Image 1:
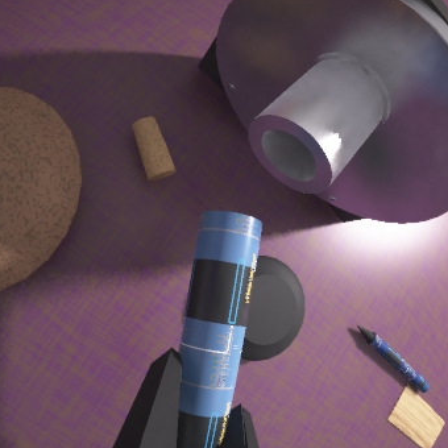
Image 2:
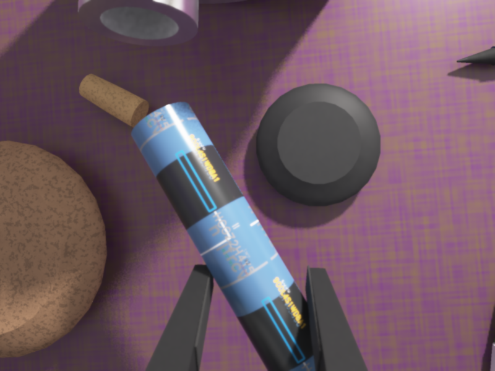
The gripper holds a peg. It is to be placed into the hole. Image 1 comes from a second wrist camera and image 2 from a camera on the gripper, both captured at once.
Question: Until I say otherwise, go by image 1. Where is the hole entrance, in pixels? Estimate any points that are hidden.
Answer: (288, 156)
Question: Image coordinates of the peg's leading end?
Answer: (231, 219)
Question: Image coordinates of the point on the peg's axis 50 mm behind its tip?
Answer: (211, 342)
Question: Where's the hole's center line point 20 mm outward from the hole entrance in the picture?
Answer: (258, 188)
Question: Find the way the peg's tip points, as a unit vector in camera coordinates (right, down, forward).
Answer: [0.17, -0.99, -0.02]
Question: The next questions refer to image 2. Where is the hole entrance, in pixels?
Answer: (140, 24)
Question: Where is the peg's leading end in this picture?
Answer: (161, 120)
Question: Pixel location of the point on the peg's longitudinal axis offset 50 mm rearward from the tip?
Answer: (227, 234)
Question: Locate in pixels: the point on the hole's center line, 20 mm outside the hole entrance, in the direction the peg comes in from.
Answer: (138, 82)
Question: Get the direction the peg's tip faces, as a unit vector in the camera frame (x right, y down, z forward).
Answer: [-0.51, -0.85, 0.08]
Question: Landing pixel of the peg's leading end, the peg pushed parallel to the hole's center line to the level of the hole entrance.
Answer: (163, 41)
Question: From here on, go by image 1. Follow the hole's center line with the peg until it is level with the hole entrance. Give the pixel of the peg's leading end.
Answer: (275, 171)
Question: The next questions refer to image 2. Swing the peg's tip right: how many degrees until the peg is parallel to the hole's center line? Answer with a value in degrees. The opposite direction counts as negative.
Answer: 30
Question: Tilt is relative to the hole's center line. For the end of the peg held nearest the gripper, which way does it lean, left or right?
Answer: right
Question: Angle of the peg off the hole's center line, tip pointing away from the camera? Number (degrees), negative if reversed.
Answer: 13
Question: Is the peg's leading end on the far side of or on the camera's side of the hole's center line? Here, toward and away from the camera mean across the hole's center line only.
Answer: Far side
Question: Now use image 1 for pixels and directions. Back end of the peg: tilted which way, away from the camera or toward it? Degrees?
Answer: Away from the camera, 6°
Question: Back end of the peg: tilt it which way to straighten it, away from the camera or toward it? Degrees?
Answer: Toward the camera, 6°
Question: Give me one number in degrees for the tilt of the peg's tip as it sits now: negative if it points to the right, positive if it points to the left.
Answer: +32°
